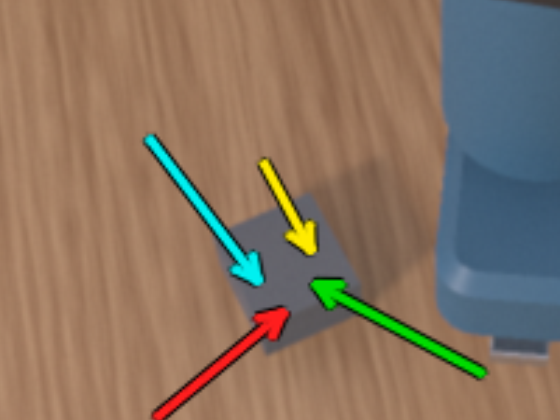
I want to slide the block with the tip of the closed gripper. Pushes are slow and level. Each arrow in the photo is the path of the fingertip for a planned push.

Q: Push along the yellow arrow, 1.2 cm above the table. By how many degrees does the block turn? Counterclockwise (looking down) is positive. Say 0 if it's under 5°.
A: -35
